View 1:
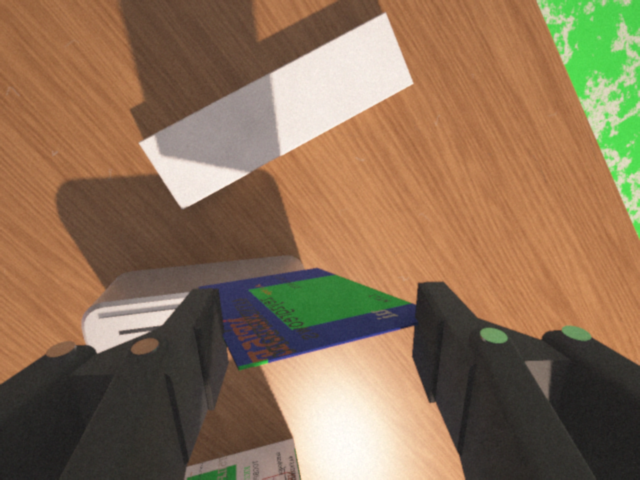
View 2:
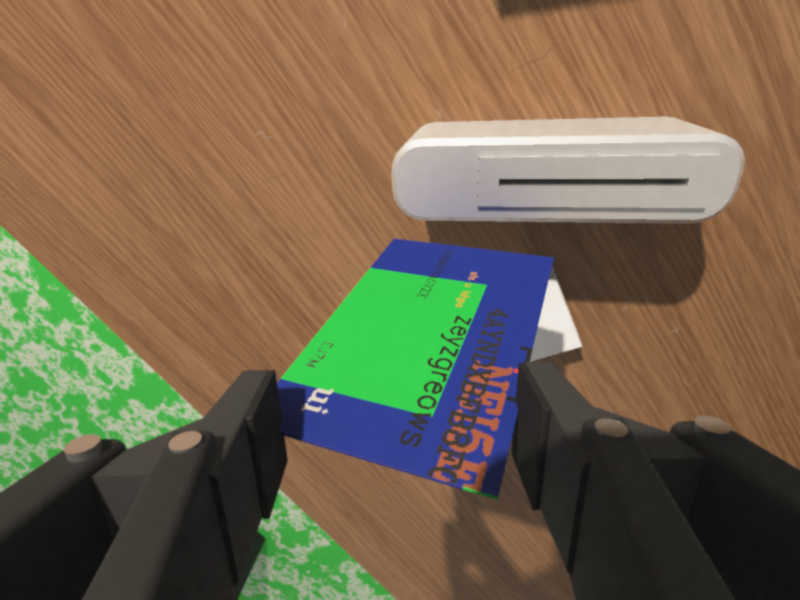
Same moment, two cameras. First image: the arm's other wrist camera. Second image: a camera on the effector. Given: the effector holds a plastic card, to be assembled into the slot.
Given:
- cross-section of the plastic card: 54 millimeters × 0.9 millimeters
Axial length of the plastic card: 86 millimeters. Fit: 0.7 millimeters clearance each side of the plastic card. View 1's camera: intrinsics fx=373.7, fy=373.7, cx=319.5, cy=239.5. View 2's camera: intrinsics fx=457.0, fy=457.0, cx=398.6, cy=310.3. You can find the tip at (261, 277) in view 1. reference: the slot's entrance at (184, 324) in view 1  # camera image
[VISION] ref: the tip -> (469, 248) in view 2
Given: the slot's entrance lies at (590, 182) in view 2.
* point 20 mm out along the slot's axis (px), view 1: (177, 346)
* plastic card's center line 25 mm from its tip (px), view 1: (277, 288)
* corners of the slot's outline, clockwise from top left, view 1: (118, 330), (245, 314), (246, 318), (119, 335)
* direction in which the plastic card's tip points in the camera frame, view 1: [-0.39, -0.08, 0.92]
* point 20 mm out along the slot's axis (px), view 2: (604, 200)
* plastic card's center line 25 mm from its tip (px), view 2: (447, 288)
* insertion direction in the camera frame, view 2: [0.17, -0.48, 0.86]
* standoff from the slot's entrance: 5.7 mm
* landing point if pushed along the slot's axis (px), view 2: (469, 242)
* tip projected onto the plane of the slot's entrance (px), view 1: (260, 273)

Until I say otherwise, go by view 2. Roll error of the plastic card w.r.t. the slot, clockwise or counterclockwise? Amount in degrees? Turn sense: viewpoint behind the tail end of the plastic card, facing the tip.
0 degrees

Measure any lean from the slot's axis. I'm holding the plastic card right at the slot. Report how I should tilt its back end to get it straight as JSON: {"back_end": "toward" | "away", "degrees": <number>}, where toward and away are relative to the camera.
{"back_end": "toward", "degrees": 4}

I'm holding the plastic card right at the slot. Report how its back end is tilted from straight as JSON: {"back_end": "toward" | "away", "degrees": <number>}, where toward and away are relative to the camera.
{"back_end": "away", "degrees": 4}

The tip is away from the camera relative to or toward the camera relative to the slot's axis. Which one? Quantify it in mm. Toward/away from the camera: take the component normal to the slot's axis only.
8.4 mm away

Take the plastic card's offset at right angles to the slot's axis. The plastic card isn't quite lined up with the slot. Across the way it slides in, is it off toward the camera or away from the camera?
away

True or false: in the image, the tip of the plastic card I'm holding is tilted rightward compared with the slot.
True

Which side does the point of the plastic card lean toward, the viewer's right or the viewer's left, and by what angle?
The viewer's right, 14°
